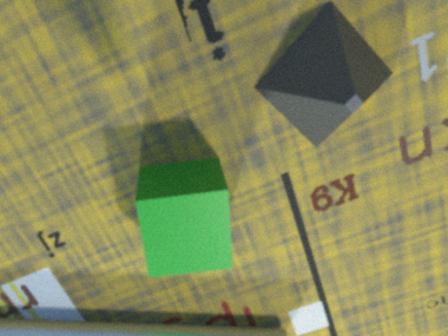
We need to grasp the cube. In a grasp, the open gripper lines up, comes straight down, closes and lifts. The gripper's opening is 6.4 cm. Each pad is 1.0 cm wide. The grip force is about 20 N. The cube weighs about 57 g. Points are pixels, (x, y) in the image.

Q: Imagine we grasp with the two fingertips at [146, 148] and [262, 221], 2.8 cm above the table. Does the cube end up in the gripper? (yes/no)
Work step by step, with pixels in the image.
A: Way in: clear.
The fingers overlap it by 1.2 cm from their tips.
They meet a corner or a slope.
That's too steep for friction to hold.
Answer: no
